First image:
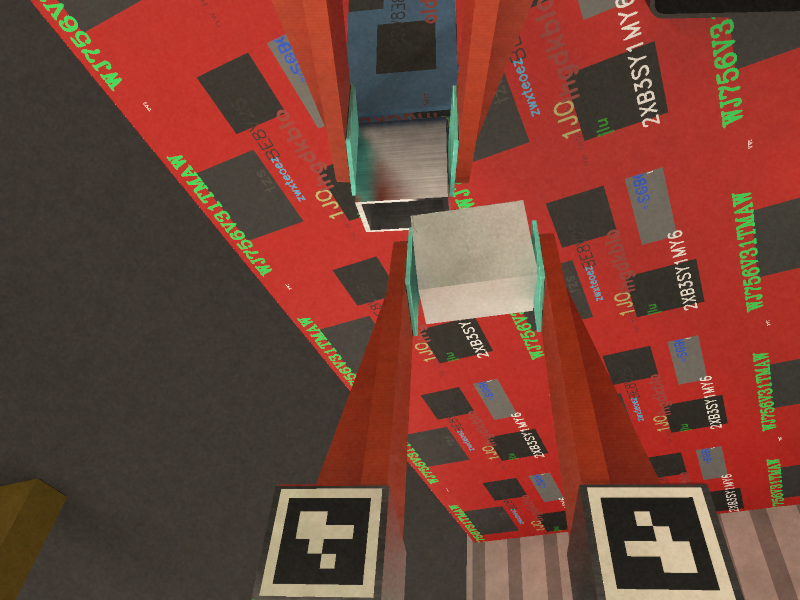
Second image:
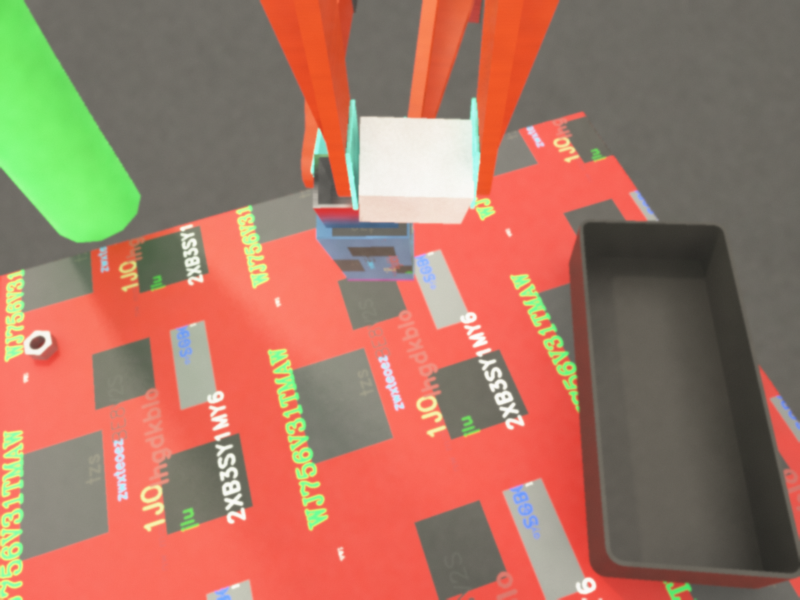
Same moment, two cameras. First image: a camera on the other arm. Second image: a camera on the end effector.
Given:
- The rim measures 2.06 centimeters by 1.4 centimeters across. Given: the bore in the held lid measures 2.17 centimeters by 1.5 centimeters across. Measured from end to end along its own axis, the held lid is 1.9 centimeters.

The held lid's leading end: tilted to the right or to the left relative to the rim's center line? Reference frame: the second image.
Left
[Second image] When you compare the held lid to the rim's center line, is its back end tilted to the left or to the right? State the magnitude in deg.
6 degrees right
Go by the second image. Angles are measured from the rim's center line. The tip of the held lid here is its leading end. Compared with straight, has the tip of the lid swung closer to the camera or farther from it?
closer
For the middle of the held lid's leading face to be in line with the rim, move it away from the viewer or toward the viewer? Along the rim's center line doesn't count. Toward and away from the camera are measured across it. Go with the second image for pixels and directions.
Away
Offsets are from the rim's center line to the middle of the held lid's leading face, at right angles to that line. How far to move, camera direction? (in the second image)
6.0 mm away from the camera.
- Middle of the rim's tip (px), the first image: x=404, y=215
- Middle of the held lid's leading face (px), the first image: x=467, y=228
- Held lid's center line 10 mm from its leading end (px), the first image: x=473, y=266
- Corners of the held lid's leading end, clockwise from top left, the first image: x=410, y=214, x=523, y=199, x=519, y=241, x=418, y=255
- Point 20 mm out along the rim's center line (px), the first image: x=404, y=295
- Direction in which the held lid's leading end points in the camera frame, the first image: [-0.08, -0.89, 0.44]
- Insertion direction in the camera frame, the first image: [0.01, -0.93, 0.37]
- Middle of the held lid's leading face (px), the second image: x=410, y=187
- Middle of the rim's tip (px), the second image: x=354, y=180
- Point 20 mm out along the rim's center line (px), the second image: x=343, y=151
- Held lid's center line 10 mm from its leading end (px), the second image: x=413, y=172
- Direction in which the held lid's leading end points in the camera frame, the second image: [-0.06, 0.18, 0.98]
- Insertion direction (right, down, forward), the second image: [0.04, 0.12, 0.99]
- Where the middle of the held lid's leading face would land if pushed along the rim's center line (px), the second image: x=410, y=191
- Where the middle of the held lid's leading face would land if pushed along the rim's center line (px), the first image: x=467, y=218
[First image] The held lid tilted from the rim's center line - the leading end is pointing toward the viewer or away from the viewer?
Away
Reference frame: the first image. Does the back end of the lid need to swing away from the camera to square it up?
Yes
